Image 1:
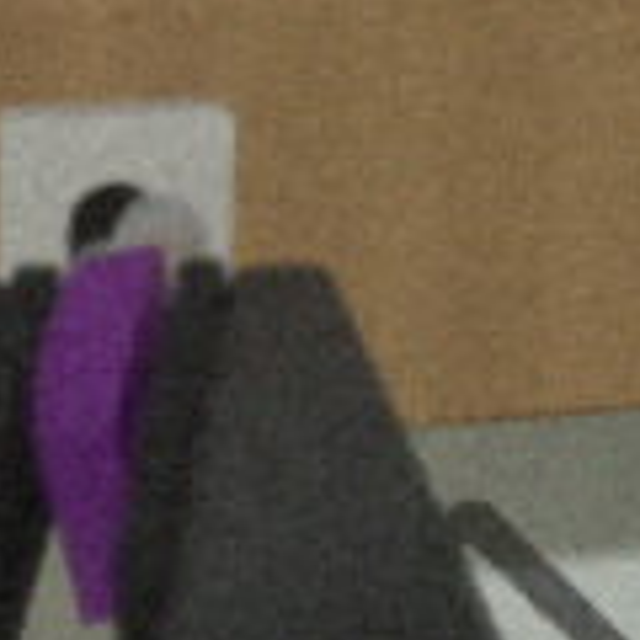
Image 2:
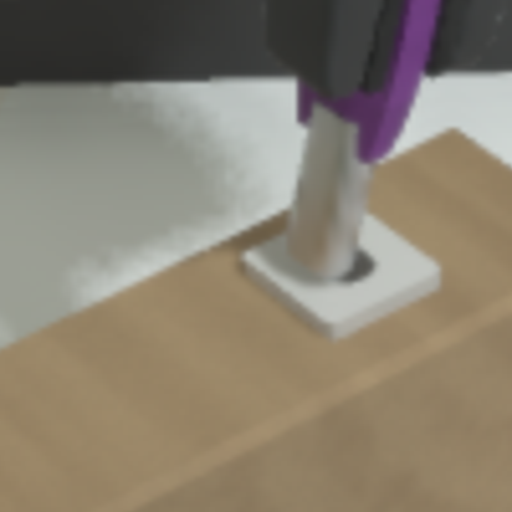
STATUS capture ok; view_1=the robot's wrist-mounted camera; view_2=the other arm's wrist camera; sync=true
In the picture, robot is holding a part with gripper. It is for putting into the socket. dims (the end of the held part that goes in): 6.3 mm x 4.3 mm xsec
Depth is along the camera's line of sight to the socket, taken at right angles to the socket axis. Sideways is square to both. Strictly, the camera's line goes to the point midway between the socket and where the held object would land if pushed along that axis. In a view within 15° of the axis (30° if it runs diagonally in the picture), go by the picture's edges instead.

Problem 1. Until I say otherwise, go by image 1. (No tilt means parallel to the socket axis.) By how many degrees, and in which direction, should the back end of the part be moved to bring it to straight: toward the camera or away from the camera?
12°, away from the camera

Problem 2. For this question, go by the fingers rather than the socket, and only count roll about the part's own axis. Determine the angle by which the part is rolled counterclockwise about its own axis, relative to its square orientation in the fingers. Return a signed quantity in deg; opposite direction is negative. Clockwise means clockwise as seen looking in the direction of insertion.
9

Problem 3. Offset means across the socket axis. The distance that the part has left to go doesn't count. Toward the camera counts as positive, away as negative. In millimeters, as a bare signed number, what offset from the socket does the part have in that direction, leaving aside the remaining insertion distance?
-1

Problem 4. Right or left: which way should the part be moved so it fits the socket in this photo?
left

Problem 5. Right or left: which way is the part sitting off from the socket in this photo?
right

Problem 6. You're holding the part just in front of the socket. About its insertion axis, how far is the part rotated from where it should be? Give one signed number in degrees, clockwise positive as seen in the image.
-13°

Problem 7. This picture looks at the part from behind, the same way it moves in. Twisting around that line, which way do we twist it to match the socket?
Clockwise.

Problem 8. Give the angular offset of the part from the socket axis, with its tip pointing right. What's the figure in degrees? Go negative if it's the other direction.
12

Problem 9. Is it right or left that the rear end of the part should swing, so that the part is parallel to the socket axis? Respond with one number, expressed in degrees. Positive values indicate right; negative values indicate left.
12
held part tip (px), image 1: x=165, y=254
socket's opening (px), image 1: x=114, y=246
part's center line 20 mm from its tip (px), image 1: x=129, y=397
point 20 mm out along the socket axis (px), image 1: x=203, y=430
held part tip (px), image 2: x=318, y=257
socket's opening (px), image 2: x=340, y=261
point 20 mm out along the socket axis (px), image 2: x=315, y=56
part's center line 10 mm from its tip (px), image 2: x=340, y=152
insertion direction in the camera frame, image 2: [0.11, 0.73, 0.68]
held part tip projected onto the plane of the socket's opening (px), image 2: x=320, y=272
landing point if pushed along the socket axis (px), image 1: x=158, y=242
